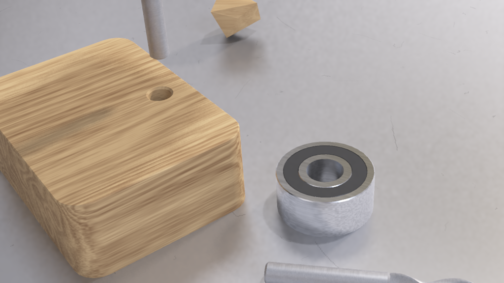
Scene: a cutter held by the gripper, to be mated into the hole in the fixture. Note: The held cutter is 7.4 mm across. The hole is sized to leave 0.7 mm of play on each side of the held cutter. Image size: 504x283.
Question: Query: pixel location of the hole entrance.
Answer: (159, 93)

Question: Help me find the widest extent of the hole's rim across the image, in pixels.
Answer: 23

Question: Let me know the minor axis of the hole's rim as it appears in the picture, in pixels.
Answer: 12

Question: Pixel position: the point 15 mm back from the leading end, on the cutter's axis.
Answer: (154, 19)

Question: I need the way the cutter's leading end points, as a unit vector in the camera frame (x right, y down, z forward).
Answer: [0.06, 0.81, 0.59]

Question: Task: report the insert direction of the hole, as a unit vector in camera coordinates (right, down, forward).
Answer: [0.06, 0.81, 0.59]

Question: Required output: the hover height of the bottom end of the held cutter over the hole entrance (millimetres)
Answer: 12.9

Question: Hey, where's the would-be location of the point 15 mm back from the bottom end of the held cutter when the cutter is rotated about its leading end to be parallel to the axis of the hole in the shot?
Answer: (154, 19)

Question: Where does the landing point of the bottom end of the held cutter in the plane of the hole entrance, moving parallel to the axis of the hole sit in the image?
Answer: (164, 85)

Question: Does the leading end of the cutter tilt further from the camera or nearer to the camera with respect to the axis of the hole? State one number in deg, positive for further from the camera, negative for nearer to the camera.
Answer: 0

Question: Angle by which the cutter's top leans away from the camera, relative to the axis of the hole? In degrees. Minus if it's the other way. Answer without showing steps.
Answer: 0

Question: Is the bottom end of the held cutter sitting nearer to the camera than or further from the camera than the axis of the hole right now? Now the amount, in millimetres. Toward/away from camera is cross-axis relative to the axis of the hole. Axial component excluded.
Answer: 5.7 mm further

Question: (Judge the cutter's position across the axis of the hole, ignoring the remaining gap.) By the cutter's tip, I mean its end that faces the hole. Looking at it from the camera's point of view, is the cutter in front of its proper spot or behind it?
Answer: behind

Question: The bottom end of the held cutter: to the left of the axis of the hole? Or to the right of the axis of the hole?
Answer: right
